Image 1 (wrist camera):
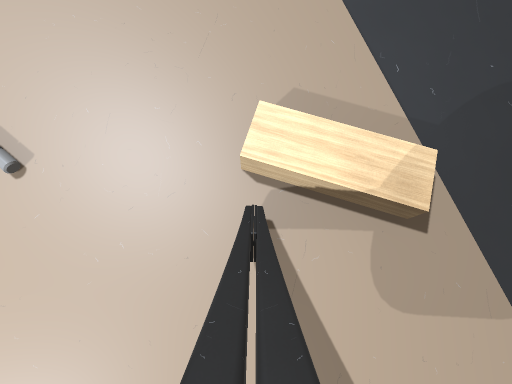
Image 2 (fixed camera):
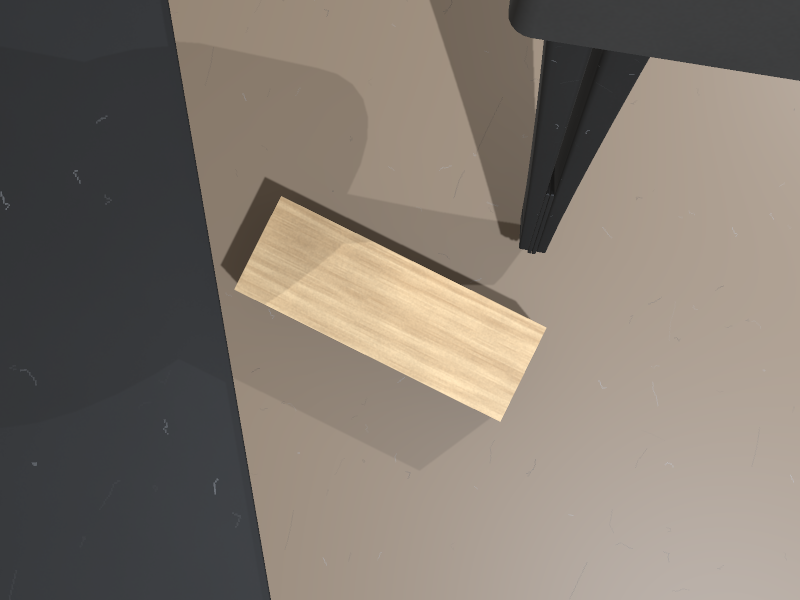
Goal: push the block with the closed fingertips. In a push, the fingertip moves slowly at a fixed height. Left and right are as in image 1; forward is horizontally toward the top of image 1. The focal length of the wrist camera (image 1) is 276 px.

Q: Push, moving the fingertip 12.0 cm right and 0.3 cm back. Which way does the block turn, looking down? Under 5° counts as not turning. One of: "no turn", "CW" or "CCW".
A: no turn
